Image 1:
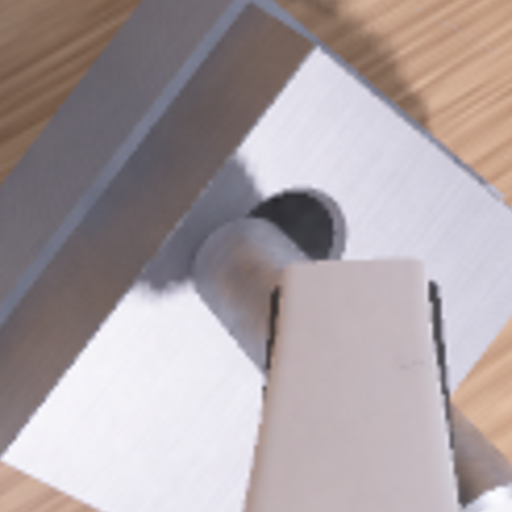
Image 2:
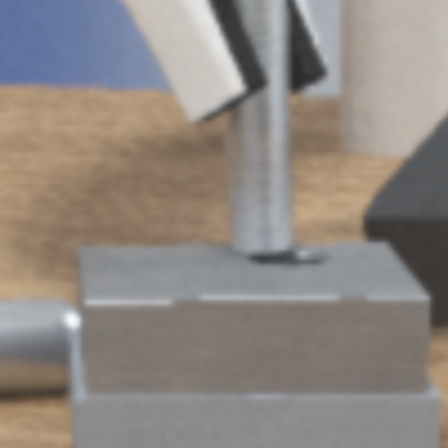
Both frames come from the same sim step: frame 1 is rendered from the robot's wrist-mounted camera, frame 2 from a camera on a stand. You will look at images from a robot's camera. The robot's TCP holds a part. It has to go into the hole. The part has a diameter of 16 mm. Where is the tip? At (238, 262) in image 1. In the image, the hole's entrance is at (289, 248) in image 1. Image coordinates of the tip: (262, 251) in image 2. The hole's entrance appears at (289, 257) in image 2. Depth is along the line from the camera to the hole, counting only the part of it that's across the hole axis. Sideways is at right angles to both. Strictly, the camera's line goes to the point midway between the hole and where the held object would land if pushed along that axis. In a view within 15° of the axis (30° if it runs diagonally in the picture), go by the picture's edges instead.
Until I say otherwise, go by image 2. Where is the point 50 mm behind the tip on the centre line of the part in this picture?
(256, 51)

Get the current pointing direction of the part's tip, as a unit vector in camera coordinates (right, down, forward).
[0.06, 0.98, 0.19]

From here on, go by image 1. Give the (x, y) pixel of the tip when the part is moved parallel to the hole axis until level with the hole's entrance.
(237, 260)

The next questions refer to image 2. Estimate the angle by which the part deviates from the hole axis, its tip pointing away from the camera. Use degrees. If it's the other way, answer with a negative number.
-1

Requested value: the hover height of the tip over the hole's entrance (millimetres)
0 mm

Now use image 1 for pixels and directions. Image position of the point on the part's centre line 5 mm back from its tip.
(251, 276)

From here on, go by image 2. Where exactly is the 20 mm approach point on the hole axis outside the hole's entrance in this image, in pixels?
(290, 177)

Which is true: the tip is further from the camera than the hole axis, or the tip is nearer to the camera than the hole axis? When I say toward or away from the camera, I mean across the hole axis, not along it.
further

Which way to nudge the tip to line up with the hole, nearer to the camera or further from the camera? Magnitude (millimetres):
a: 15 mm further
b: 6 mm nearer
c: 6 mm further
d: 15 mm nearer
b

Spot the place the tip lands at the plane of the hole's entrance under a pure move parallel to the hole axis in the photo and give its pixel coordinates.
(262, 253)

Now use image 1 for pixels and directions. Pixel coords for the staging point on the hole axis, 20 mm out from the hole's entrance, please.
(352, 306)

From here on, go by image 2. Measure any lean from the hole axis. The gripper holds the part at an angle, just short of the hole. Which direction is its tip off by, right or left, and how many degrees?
Right, 2 degrees

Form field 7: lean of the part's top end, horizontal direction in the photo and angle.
Left, 2°

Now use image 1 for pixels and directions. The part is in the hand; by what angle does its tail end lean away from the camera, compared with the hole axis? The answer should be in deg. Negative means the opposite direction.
-1
